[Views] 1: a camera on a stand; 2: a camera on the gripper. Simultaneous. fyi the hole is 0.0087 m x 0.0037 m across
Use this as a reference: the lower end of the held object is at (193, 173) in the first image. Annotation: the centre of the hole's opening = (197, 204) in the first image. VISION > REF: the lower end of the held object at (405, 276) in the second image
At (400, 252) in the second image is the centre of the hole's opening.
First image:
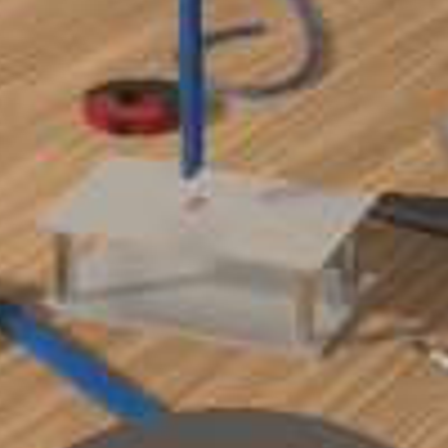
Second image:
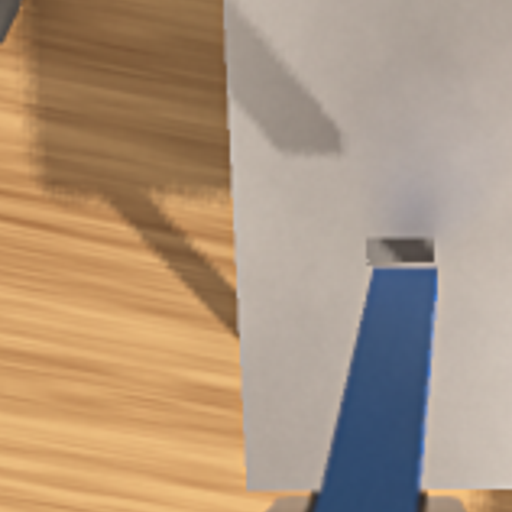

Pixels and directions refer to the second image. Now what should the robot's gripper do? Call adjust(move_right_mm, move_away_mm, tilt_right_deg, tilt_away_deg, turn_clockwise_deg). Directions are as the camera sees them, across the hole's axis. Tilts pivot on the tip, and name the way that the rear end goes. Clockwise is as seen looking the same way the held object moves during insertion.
adjust(-1.2, -0.4, 0, 0, 0)
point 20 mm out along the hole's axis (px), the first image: (196, 129)
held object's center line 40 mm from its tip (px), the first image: (190, 19)
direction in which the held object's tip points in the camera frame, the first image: [0.02, 0.94, 0.34]
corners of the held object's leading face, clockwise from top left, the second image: (378, 269), (433, 269), (433, 282), (378, 282)
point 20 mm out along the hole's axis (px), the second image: (391, 299)
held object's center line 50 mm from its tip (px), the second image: (380, 433)
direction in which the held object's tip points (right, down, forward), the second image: [-0.01, -0.28, 0.96]
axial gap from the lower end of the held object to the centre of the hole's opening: 8.7 mm
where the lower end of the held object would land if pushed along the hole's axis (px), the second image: (408, 257)
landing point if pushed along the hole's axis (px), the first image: (193, 205)
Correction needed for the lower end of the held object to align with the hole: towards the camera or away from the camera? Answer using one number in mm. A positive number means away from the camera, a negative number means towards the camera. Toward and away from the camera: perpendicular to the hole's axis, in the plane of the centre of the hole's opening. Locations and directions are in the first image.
0.8
